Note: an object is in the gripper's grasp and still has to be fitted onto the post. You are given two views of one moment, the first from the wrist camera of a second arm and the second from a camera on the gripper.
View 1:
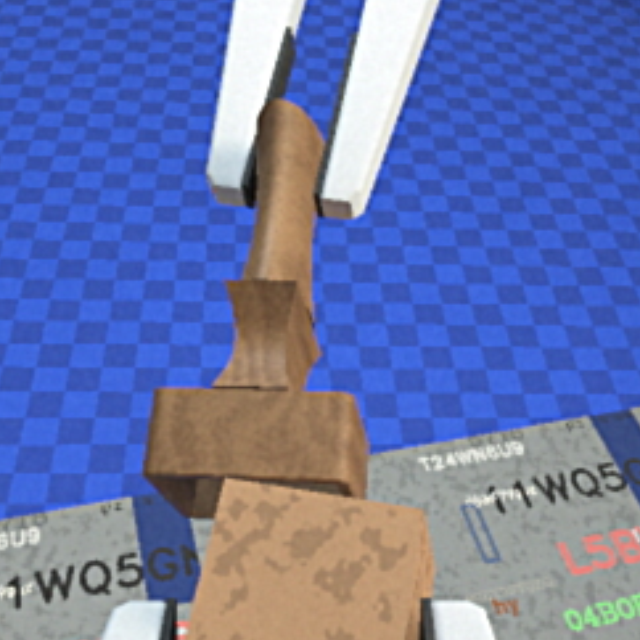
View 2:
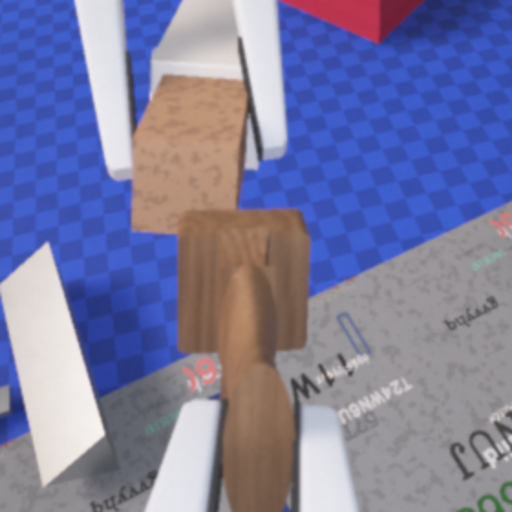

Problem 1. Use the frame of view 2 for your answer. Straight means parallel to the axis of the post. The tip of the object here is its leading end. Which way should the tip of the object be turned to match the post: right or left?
Right
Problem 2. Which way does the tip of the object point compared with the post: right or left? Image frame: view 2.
Left
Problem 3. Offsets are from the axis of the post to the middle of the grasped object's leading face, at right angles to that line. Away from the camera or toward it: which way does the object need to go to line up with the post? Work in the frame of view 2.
toward
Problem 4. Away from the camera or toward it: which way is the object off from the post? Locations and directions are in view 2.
away
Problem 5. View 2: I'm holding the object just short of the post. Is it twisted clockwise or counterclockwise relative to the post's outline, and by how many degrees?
Counterclockwise, 2 degrees.
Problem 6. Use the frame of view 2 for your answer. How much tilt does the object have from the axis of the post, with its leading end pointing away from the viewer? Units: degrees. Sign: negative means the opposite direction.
6
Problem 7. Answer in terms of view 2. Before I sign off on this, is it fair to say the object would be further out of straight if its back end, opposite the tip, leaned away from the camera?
No
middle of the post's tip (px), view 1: [335, 524]
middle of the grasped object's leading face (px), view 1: [259, 501]
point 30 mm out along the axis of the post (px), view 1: [375, 317]
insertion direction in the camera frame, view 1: [-0.19, 0.80, -0.57]
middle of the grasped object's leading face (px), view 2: [240, 265]
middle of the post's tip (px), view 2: [184, 189]
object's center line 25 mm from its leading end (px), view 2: [246, 328]
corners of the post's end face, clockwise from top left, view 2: [132, 138], [238, 145], [234, 238], [131, 231]
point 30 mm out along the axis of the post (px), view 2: [162, 263]
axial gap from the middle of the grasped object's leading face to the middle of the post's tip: 5.9 mm
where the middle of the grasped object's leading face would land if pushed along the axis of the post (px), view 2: [242, 251]
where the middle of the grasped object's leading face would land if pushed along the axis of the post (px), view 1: [249, 542]
